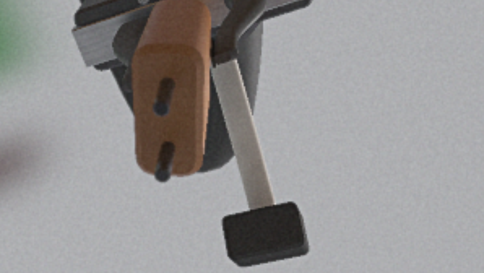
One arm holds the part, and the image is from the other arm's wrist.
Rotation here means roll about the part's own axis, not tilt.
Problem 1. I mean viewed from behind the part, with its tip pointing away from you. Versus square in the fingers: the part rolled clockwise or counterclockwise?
Counterclockwise
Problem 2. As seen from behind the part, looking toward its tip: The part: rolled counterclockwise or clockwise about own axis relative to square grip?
Counterclockwise
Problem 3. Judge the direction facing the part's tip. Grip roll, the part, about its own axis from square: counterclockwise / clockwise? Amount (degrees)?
Clockwise, 19°
